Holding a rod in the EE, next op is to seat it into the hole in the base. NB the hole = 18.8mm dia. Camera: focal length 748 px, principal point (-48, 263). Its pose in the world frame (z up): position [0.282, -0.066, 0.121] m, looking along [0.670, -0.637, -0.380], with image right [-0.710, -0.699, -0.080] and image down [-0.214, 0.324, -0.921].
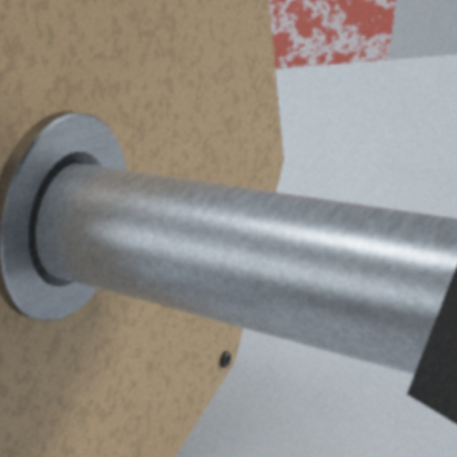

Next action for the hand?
It's lined up and straight, so slide it straight in.

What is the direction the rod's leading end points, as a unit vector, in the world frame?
[1.00, 0.01, 0.00]

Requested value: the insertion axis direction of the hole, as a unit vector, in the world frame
[1.00, 0.00, 0.00]

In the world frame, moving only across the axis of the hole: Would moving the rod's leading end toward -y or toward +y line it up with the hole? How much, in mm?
-y, 0.2 mm

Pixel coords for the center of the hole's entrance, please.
(71, 220)

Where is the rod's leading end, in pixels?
(71, 221)

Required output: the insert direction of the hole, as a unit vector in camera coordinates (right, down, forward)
[-0.71, -0.21, 0.67]

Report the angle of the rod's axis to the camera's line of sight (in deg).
56°

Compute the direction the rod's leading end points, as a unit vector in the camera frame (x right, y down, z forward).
[-0.72, -0.21, 0.67]

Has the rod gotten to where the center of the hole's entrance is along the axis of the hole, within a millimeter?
Yes

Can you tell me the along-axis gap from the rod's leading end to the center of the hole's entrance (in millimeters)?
0.2 mm

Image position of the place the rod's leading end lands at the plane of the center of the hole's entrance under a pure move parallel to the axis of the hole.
(70, 221)

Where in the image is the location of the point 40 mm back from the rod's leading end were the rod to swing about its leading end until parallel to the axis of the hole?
(341, 279)
